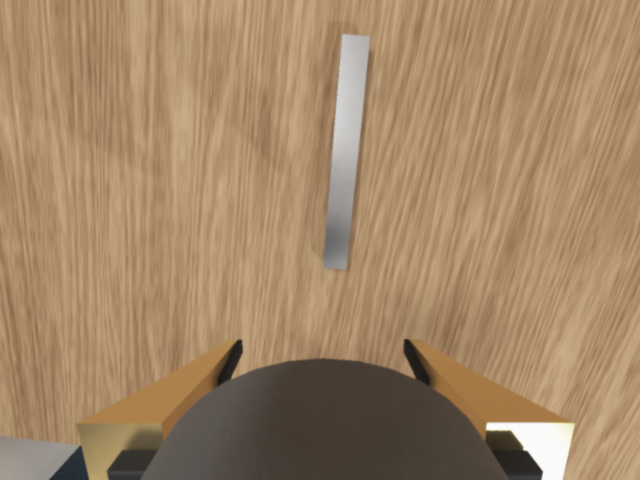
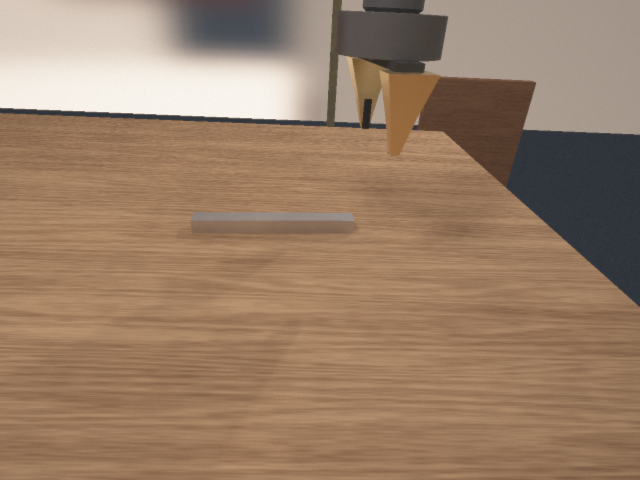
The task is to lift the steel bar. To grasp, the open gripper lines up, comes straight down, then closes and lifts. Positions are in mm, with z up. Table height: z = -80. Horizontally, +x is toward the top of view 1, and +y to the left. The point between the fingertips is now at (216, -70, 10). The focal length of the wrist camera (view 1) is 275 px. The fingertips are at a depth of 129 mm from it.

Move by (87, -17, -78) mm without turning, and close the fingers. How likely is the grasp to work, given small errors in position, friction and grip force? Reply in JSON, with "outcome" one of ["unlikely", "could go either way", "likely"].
{"outcome": "could go either way"}
